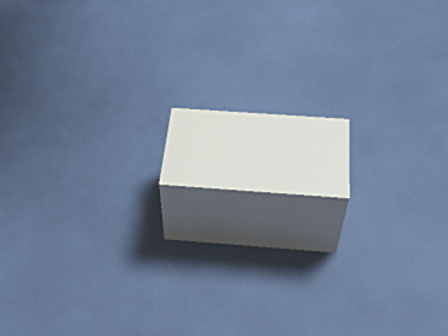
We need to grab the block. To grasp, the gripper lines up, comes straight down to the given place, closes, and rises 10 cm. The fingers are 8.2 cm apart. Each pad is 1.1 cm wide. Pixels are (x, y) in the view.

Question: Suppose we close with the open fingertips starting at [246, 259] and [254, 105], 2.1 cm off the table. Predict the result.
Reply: It's held firmly, and lifts cleanly.
